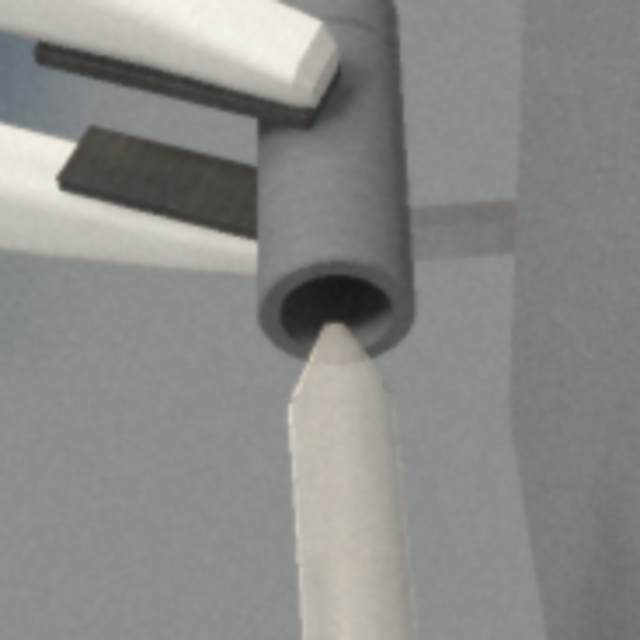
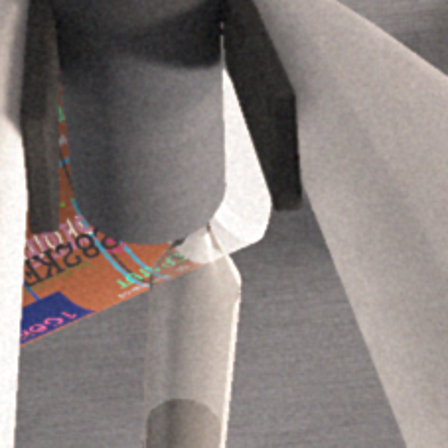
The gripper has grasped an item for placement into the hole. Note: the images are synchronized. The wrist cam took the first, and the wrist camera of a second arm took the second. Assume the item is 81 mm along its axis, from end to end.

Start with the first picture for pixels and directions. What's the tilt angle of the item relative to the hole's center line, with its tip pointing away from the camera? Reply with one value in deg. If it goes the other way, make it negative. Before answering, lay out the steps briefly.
Tip at (335, 330)
30 mm back along its center line: (356, 582)
If it were straight, that would be at (342, 570)
The difference has a component of 14.3 px away from the camera
At about 6.13 px/mm, that's 14.3 / 6.13 = 2.3 mm
Its rear end leans asin(2.3 / 30) = 4° that way, so its tip points towards the camera
Final answer: -4
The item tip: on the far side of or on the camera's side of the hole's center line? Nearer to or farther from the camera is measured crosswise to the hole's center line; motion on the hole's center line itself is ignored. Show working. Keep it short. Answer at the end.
The first picture: tip at (335, 330), hole at (336, 314)
The second picture: tip at (199, 226), hole at (149, 185)
Let g be the gap along the axis, d the offset away from the first picture's camera, and s the offset to the right in the first picture
s ≈ -0.1 mm
In the first picture it looks 1.6 mm out along the axis: 0.74 g + 0.68 d = 1.6
In the second picture it looks 5.2 mm across the axis (right is positive): -1.0 d - 0.03 s = 5.2
Solving: g = 6.9 mm, d = -5.2 mm
Final answer: camera's side
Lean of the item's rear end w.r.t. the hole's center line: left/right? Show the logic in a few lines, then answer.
Tip at (335, 330)
30 mm back along its center line: (356, 582)
If it were straight, that would be at (342, 570)
The difference has a component of 12.7 px right
At about 10.65 px/mm, that's 12.7 / 10.65 = 1.2 mm
Its rear end leans asin(1.2 / 30) = 2° that way, so its tip points left
Final answer: right
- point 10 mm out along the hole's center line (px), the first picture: (338, 386)
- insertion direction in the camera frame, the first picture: [-0.04, -0.81, 0.58]
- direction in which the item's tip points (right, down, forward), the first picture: [-0.08, -0.85, 0.51]
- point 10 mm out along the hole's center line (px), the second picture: (153, 248)
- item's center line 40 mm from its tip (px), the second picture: (183, 437)
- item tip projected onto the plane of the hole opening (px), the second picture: (196, 182)
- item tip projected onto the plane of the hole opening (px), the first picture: (334, 280)
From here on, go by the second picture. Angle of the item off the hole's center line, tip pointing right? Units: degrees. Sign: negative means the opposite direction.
5
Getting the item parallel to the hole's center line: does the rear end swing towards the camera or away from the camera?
towards
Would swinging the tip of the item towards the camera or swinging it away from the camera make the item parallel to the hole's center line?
away
